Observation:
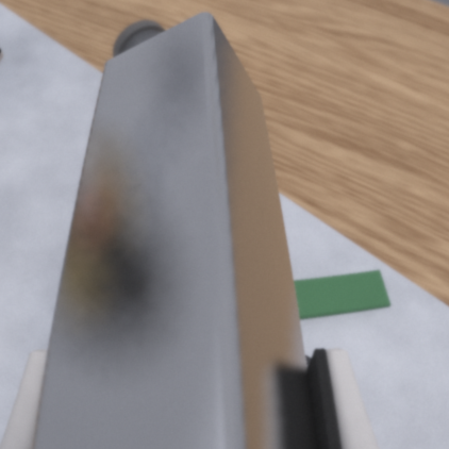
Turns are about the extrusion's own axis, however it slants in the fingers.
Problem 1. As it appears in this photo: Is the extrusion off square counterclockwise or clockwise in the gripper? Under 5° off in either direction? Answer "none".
Counterclockwise
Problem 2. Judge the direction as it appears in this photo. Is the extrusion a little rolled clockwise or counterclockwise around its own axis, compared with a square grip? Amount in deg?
Counterclockwise, 29.3°
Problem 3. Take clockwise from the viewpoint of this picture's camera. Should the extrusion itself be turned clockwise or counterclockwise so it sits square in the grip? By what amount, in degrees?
Clockwise, 29.3°
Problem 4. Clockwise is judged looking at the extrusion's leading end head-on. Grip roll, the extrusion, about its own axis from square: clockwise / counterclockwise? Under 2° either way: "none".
Clockwise
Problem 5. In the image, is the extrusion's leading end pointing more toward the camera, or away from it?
Away
